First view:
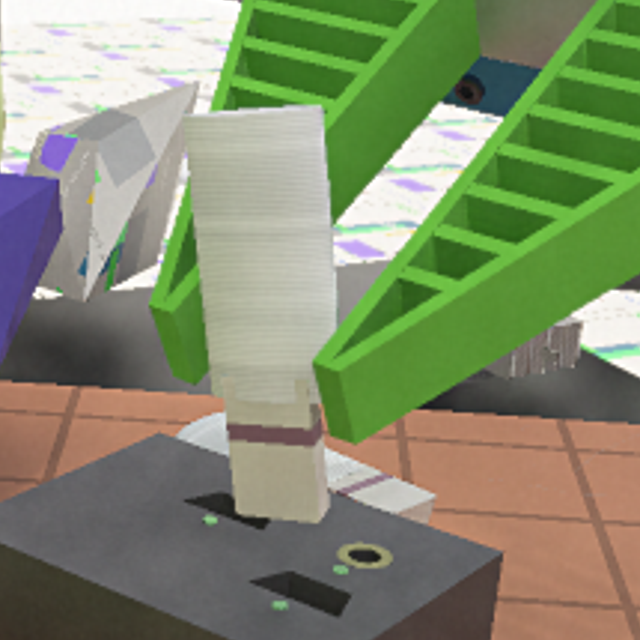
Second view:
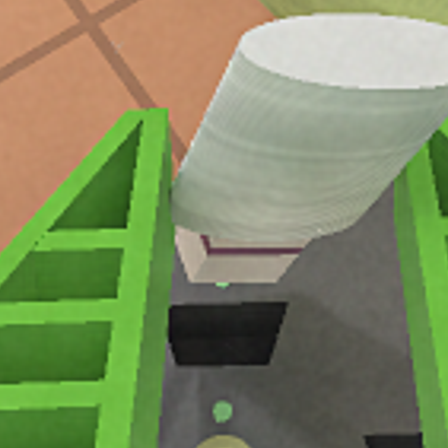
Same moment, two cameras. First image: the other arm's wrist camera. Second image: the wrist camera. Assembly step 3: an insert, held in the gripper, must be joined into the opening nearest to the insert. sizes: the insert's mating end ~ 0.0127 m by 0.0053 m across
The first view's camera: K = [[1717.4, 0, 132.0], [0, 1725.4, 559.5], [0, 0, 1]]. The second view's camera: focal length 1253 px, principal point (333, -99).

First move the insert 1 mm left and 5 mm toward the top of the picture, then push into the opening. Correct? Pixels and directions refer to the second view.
Not yet. That move goes the wrong way. Tilt the insert's back end 12° left, pivoting on its leading end. Roll it 3° clockwise, as seen from its back end. Shift the insert 1 mm left and 5 mm toward the bottom of the picture. Then push it straight in.
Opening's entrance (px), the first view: (306, 590)
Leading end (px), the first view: (288, 512)
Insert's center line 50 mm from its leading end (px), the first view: (250, 112)
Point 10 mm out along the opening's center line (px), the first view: (313, 522)
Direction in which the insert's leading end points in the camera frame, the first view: [0.12, 0.94, 0.32]
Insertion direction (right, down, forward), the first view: [-0.04, 0.89, 0.45]
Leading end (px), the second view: (231, 258)
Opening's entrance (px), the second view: (223, 334)
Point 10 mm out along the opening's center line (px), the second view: (222, 309)
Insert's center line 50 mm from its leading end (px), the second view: (370, 51)
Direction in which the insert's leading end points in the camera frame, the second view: [-0.27, 0.53, 0.80]
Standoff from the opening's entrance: 13 mm
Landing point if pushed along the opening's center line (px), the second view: (232, 292)
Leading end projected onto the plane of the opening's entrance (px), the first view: (281, 600)
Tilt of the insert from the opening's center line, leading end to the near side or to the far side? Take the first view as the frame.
Near side
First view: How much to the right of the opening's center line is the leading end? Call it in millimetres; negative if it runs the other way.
-3
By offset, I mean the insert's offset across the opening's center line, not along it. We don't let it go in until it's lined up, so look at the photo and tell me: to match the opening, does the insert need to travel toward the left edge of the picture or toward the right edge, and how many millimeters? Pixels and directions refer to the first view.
Toward the right edge, 3 mm
